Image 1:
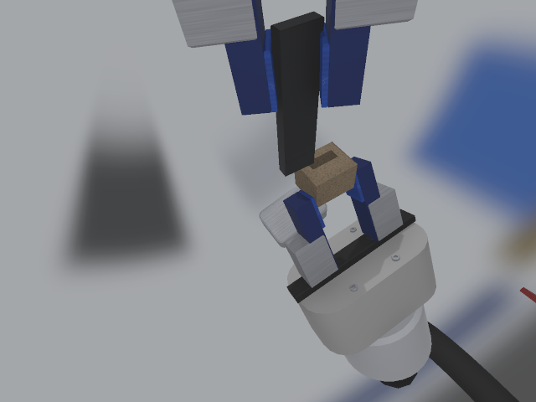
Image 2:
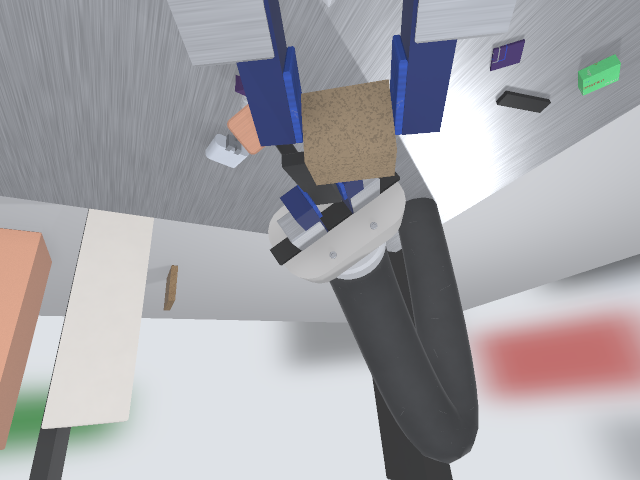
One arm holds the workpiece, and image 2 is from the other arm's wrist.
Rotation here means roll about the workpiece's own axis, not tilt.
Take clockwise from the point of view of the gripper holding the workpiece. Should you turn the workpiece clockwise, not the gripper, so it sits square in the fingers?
Yes
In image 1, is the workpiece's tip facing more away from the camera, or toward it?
Away
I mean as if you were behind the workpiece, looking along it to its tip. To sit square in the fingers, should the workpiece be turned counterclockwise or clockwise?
Clockwise
